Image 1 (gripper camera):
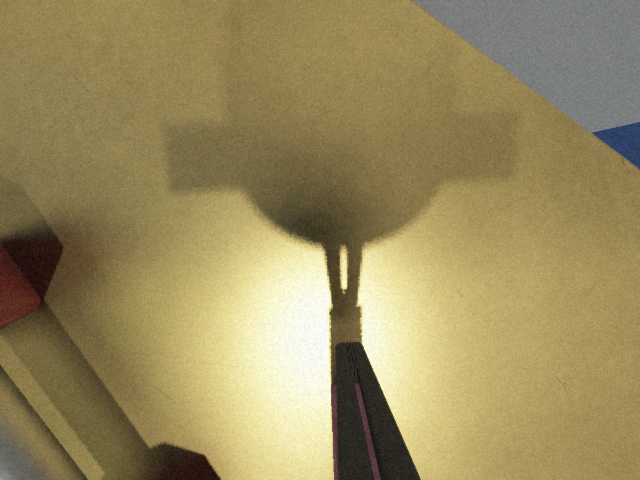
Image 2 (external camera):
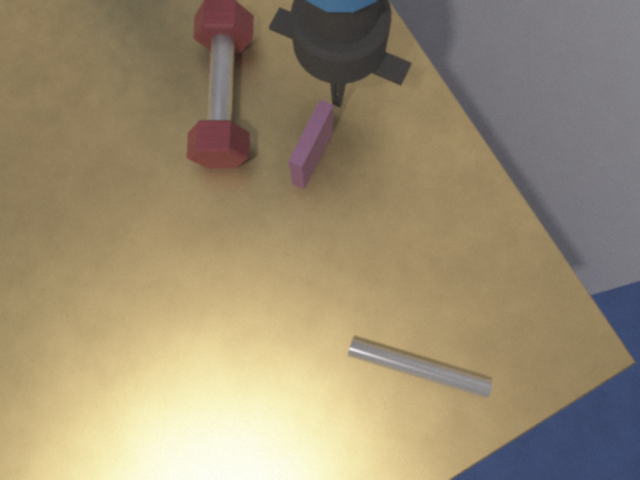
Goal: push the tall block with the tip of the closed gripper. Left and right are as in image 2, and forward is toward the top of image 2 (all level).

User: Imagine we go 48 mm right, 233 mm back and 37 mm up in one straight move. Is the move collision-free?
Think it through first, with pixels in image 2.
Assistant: Path of the gripper's tip: [336, 104] to [392, 326]
Height above the table: 14 mm to 51 mm
Nothing is in the way.
Answer: Yes
